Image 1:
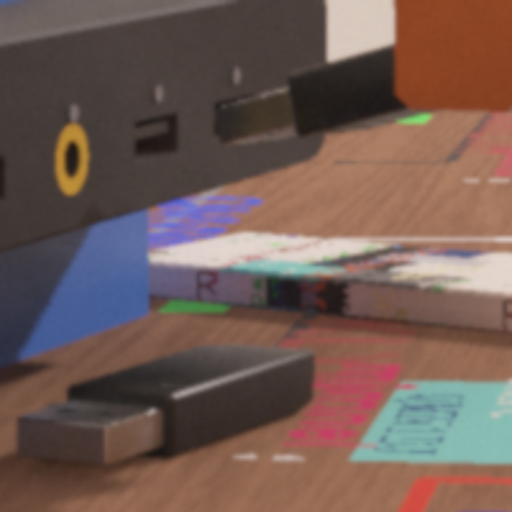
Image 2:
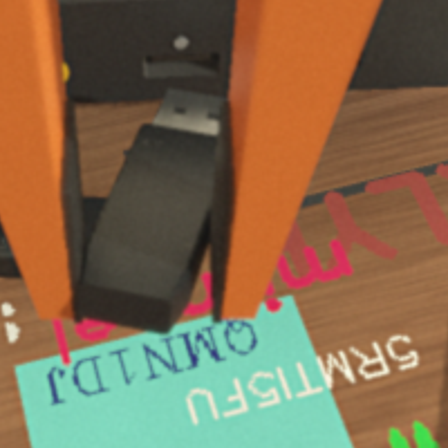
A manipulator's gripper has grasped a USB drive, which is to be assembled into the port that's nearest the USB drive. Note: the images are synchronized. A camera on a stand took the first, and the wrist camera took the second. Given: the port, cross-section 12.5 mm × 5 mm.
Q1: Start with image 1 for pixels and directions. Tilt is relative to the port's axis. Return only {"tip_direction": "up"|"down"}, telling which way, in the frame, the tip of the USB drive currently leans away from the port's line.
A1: {"tip_direction": "down"}

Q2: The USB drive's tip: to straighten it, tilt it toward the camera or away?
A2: Toward, by 15°.

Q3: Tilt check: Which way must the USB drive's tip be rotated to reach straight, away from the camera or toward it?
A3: The tip must be rotated 15° toward the camera.

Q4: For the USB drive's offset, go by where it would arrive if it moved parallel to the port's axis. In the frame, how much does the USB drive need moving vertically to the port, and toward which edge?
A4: 1.8 mm, toward the bottom edge

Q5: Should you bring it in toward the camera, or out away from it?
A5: In toward the camera

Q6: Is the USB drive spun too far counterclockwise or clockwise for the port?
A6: Clockwise
